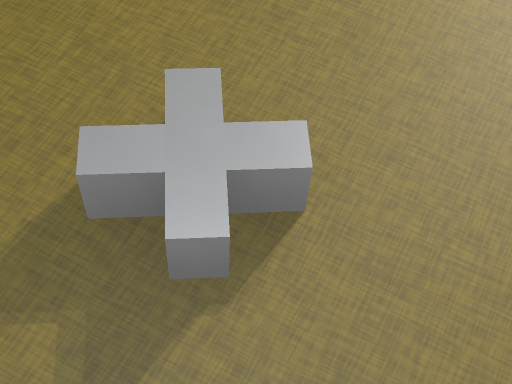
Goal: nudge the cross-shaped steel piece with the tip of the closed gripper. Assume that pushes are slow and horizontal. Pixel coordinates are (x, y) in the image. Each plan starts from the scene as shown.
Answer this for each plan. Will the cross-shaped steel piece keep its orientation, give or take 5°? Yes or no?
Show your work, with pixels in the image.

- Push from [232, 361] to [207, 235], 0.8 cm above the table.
Center of mass: [195, 169]
The line of the push goes through the center of mass.
That leaves almost no lever to turn it.
Answer: Yes

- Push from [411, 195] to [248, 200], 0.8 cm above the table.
Center of mass: [195, 169]
Looking along the push, its line passes 1.1 cm left of the center of mass.
Pushing on the left turns it clockwise.
Answer: No

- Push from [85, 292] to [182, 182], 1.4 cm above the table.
Center of mass: [195, 169]
Looking along the push, its line passes 0.1 cm left of the center of mass.
That leaves almost no lever to turn it.
Answer: Yes

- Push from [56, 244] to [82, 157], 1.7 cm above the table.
Center of mass: [195, 169]
Looking along the push, its line passes 4.5 cm left of the center of mass.
Pushing on the left turns it clockwise.
Answer: No

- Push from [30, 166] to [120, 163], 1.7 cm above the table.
Center of mass: [195, 169]
Looking along the push, its line passes 0.3 cm left of the center of mass.
That leaves almost no lever to turn it.
Answer: Yes
